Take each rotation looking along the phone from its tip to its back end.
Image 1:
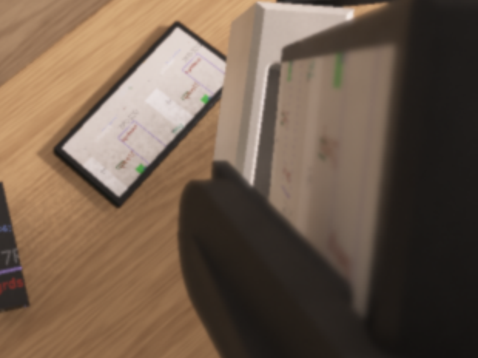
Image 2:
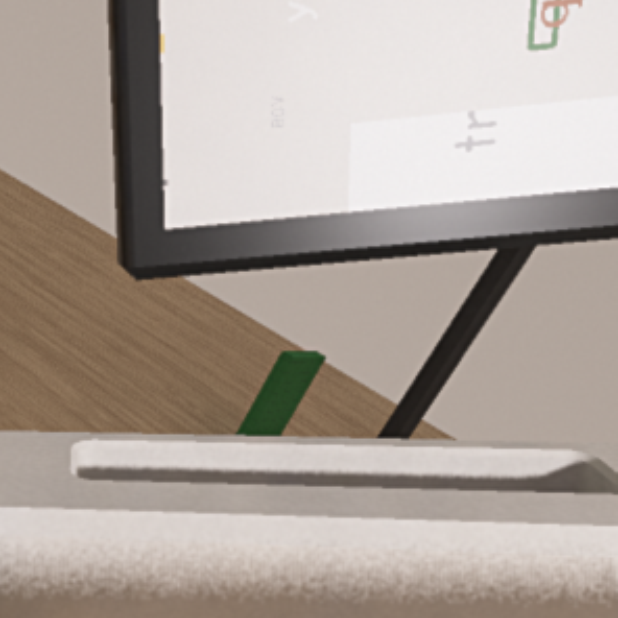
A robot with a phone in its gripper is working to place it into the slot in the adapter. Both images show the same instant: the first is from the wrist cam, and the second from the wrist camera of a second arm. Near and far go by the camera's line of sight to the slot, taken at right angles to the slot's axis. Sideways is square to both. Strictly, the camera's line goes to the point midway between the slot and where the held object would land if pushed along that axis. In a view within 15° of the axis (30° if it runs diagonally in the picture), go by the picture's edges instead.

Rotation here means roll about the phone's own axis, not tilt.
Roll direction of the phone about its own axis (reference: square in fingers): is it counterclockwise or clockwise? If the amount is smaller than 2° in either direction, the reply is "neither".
Counterclockwise
